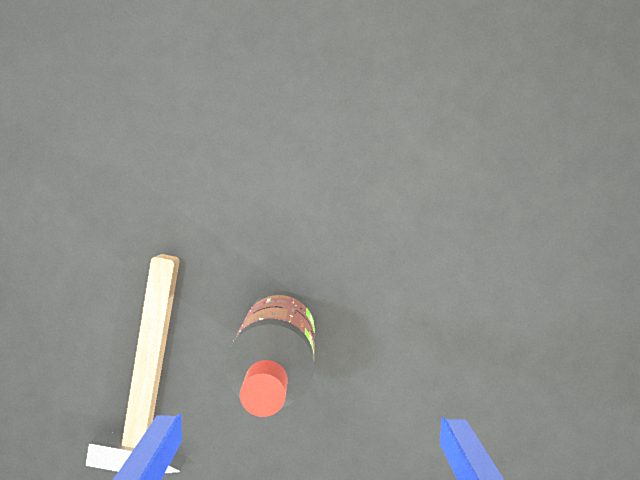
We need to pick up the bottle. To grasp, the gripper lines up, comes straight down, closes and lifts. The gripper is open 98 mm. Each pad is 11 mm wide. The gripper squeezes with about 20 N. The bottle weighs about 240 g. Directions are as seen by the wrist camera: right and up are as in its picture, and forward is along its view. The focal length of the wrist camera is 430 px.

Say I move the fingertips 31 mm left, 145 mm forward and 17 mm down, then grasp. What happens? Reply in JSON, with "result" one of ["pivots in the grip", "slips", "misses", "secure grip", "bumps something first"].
{"result": "secure grip"}
